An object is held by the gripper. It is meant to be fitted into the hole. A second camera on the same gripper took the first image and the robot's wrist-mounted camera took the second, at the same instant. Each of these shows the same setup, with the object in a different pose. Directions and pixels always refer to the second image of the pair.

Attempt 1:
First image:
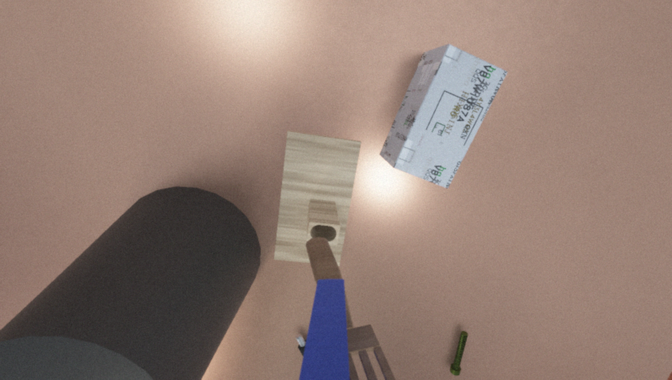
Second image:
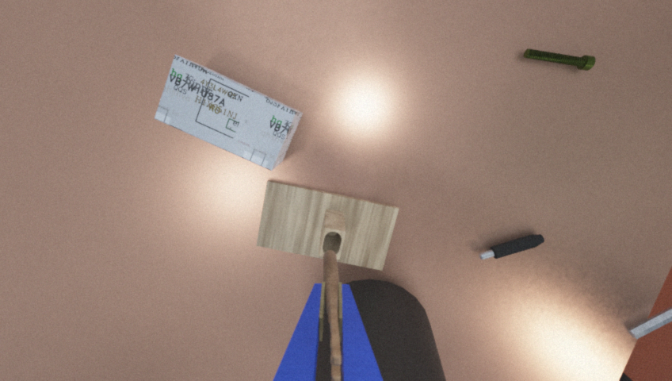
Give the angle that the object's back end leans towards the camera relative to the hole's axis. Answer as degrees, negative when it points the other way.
9
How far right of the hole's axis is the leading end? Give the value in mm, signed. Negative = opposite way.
-1.2
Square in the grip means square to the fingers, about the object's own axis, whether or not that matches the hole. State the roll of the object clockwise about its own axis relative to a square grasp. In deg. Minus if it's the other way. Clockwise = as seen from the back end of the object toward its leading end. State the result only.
-2
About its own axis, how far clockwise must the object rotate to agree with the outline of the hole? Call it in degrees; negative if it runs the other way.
12
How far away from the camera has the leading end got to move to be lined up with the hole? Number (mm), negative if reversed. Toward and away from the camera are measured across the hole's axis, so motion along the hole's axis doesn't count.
-4.8

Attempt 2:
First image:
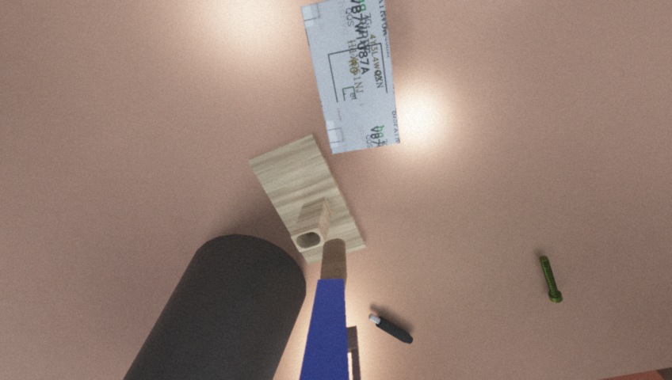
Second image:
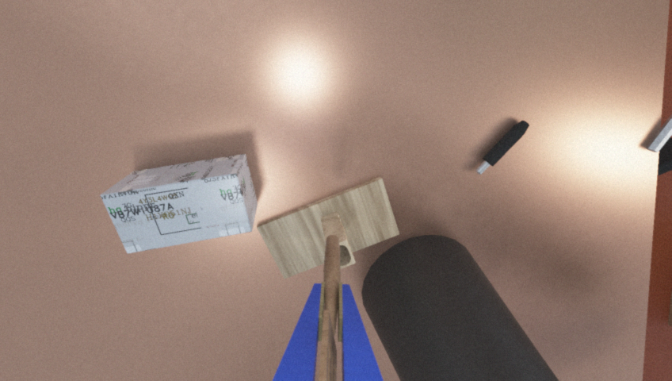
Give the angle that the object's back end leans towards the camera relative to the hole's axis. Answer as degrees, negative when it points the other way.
7
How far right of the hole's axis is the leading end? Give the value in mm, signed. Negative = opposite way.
-2.7
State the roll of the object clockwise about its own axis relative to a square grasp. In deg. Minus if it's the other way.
-10
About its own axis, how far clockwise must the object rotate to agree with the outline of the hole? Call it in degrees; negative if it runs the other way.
-11
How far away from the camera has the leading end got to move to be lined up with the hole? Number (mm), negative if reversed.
19.6

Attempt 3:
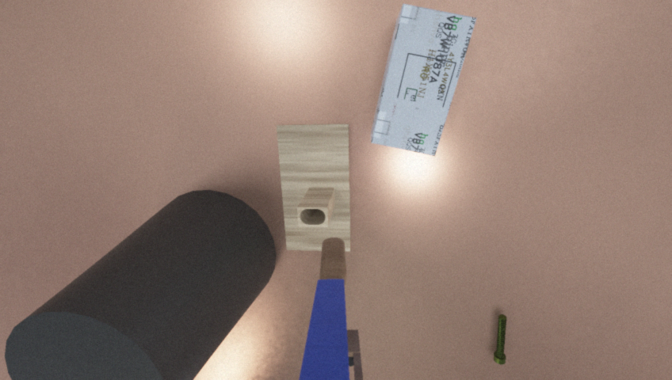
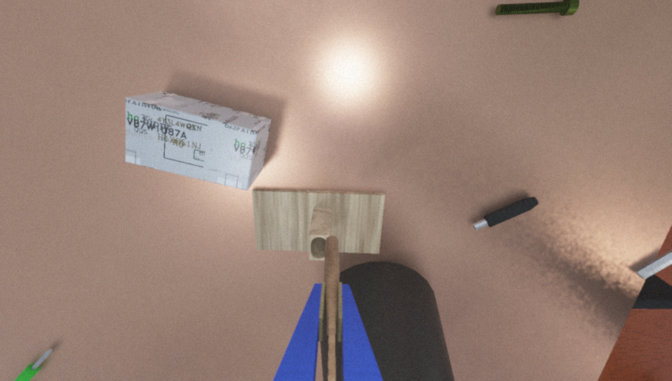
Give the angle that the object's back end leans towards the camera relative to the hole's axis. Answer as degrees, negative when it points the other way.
6
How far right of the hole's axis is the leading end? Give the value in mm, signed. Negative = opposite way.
7.6
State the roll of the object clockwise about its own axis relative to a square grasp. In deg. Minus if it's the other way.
0
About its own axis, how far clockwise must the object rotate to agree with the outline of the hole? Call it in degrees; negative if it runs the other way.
0
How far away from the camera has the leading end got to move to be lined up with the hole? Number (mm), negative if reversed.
15.1
